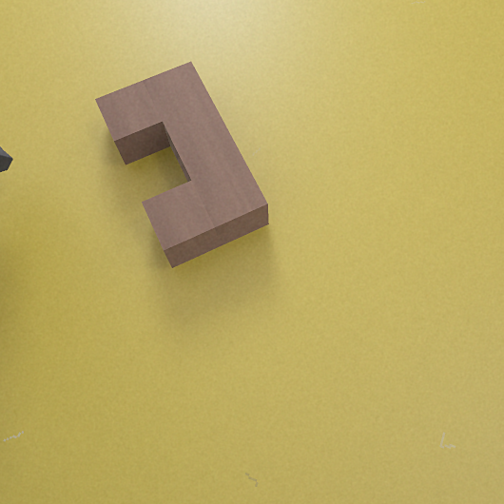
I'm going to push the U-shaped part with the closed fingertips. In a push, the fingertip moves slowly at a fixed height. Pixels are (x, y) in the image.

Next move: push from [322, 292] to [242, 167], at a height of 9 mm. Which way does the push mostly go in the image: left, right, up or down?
up

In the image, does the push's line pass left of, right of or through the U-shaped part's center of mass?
Right of it

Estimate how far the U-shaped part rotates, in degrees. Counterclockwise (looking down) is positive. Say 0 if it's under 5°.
15
